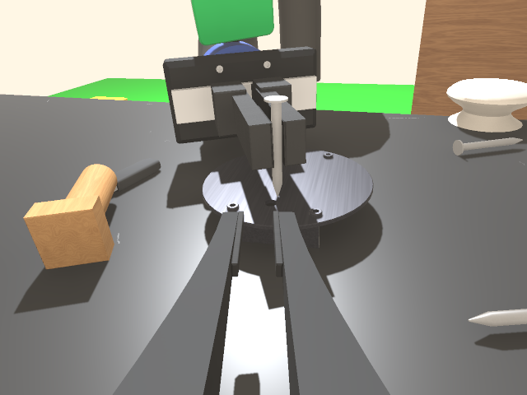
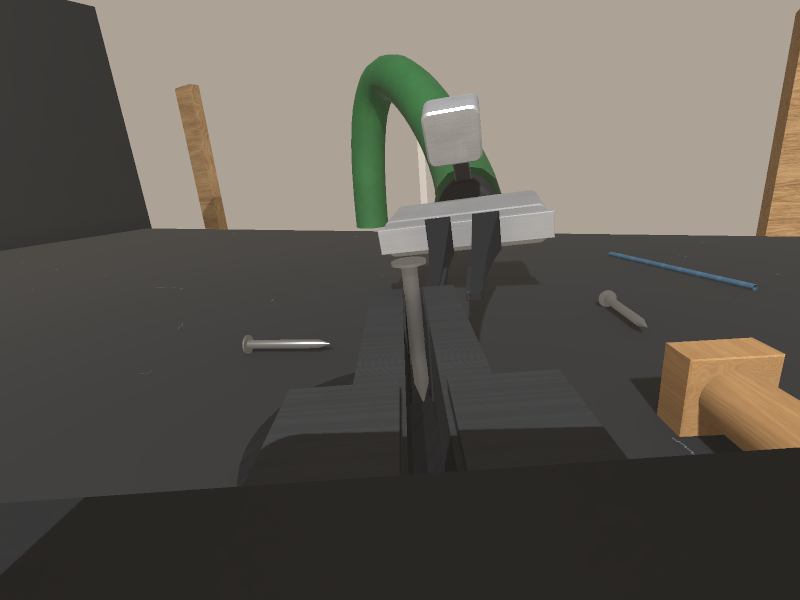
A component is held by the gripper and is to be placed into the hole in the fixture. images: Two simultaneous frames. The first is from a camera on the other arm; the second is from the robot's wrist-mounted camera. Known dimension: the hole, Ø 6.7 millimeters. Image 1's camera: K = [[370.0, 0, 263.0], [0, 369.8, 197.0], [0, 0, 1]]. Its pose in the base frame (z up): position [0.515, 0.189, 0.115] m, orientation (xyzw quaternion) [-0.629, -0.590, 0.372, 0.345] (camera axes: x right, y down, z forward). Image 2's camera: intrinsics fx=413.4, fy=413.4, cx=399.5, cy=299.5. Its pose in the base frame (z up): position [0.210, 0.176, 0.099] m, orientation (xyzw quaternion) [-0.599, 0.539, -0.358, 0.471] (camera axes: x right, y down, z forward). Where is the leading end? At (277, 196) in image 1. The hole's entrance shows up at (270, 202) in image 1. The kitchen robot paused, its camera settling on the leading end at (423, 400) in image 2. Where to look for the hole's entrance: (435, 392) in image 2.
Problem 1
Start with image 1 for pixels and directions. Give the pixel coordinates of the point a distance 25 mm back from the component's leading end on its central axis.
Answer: (276, 152)
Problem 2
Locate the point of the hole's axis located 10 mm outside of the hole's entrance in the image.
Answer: (269, 185)
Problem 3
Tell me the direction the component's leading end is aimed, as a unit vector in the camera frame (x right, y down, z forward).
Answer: [0.03, 0.88, 0.47]
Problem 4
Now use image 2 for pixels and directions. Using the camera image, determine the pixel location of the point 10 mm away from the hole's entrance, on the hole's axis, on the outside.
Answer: (434, 368)
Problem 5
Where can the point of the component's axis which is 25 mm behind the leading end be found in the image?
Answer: (416, 337)
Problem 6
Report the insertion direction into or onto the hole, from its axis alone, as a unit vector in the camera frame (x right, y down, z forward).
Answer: [0.08, 0.95, 0.30]
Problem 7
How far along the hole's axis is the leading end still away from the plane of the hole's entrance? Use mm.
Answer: 0.2 mm
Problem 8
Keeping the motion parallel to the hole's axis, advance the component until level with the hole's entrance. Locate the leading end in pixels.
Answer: (423, 401)
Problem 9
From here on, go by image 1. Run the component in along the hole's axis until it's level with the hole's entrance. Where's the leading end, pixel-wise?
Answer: (277, 196)
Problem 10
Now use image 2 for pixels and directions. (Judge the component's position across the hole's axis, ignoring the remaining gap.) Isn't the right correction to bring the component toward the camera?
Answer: No
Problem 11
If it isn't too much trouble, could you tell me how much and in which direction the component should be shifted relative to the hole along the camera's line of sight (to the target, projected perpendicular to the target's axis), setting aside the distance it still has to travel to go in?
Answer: 5.7 mm away from the camera
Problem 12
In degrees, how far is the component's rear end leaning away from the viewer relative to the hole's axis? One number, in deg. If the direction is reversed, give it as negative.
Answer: -1
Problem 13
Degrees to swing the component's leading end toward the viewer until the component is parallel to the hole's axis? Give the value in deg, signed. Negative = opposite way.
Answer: 1
